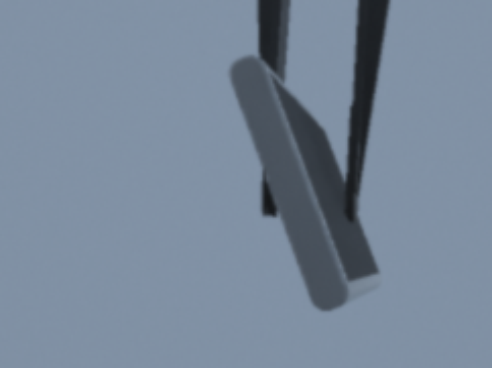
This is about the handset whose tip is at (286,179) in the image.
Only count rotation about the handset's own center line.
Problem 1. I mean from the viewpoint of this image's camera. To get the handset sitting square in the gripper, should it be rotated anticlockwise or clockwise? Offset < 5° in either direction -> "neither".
clockwise

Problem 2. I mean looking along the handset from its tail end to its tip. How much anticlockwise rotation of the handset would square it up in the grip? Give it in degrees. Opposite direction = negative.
+24
